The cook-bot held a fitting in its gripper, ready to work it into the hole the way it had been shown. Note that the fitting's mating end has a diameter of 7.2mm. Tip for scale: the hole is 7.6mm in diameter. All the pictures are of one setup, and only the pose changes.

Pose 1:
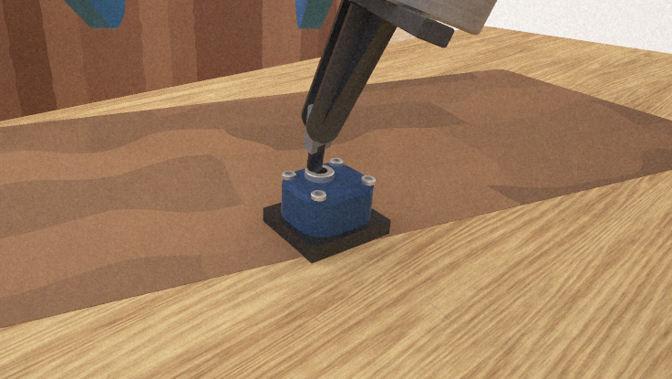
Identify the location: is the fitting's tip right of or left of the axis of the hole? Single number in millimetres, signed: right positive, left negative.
-2.5
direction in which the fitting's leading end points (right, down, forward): [-0.02, 0.77, 0.64]

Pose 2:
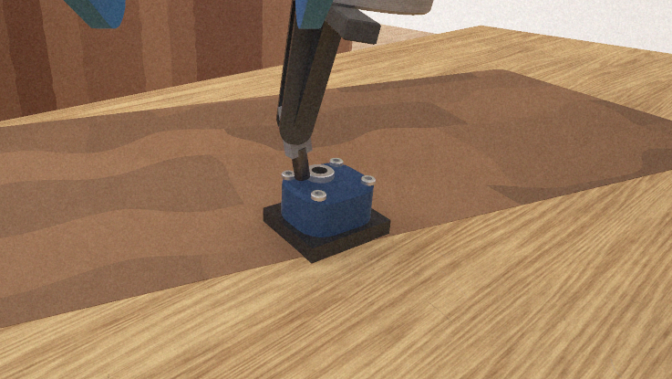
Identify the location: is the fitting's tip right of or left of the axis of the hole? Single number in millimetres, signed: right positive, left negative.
-7.7
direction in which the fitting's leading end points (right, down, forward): [0.17, 0.89, 0.42]

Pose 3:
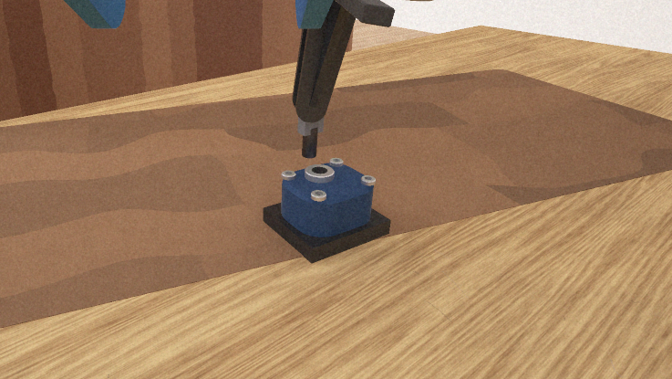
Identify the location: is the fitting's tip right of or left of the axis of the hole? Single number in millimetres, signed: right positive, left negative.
-5.4
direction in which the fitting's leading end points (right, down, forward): [0.00, 0.91, 0.42]

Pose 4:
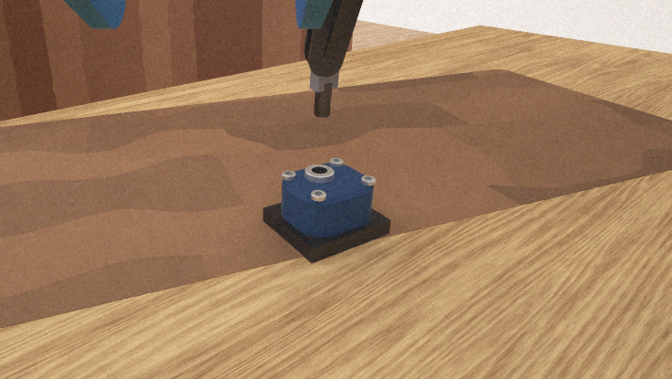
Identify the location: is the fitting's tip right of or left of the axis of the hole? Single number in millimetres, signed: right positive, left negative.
-0.4
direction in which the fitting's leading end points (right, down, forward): [0.00, 0.89, 0.46]

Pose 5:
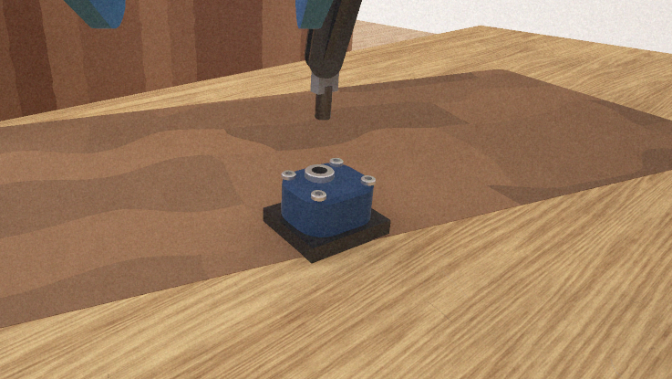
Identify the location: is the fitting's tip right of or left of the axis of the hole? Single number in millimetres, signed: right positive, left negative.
0.0
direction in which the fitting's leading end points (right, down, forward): [0.00, 0.92, 0.39]

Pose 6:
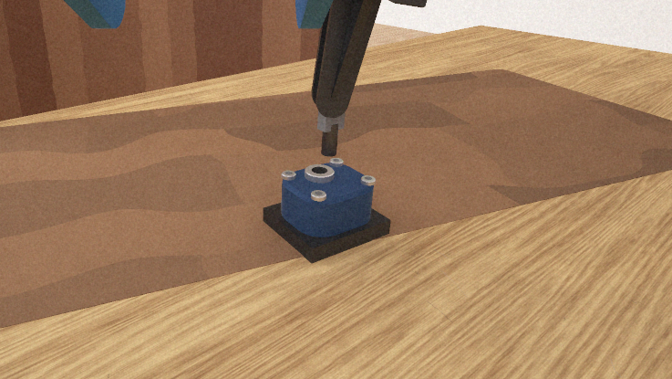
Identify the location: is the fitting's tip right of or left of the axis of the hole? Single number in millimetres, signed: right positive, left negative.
3.8
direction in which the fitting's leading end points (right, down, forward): [-0.01, 0.93, 0.37]
